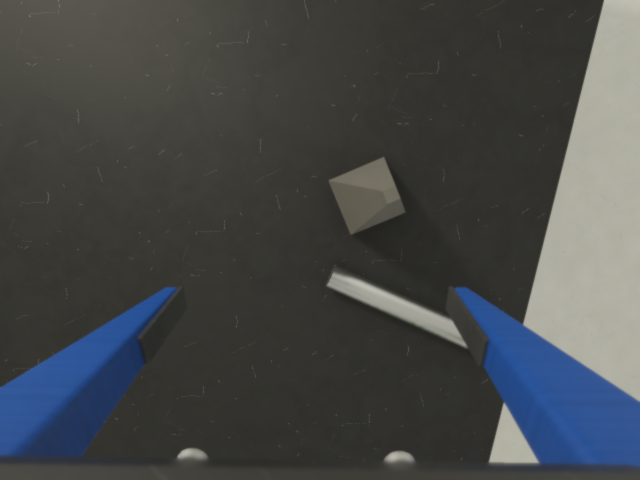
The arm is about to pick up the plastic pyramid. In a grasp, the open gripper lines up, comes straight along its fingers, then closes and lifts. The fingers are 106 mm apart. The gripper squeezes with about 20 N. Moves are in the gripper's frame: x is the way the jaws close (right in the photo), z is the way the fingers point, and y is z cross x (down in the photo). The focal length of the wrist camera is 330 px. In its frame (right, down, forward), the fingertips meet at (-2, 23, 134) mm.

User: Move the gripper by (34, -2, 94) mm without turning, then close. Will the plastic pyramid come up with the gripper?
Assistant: No.
